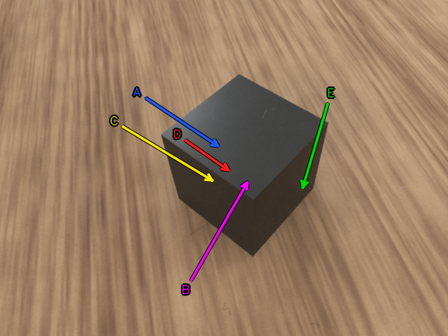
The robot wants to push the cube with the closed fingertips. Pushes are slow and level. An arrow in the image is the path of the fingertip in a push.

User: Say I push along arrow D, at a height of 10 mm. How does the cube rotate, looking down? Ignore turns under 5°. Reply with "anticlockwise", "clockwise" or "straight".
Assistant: straight
